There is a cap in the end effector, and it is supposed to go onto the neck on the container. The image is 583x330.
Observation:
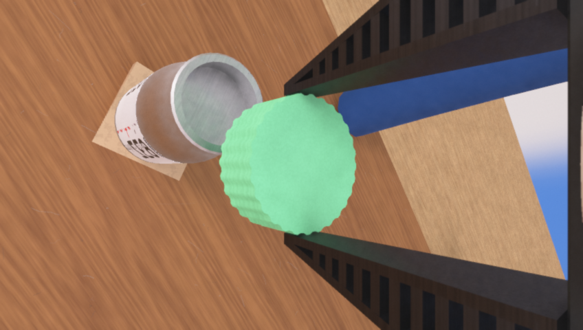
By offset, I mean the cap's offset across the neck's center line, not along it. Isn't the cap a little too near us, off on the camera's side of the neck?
No
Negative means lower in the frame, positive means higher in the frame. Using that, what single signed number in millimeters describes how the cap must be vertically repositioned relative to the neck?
+30 mm
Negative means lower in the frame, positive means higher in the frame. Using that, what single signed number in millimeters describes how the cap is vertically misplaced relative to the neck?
-30 mm
